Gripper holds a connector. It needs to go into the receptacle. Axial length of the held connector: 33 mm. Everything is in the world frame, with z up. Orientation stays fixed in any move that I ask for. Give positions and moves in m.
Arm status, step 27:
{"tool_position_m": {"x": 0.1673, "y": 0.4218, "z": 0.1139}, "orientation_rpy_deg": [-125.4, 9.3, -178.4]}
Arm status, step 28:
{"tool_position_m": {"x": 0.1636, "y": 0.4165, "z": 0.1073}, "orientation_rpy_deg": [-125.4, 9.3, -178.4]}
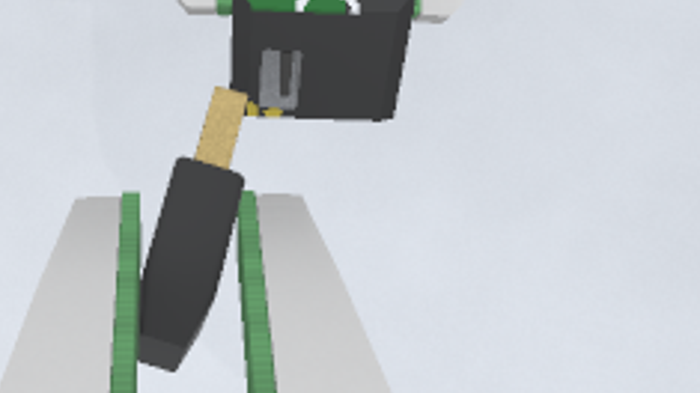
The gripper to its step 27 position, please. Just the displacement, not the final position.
{"x": 0.0037, "y": 0.0053, "z": 0.0066}
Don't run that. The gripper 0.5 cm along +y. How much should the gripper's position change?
{"x": 0.0000, "y": 0.0050, "z": 0.0000}
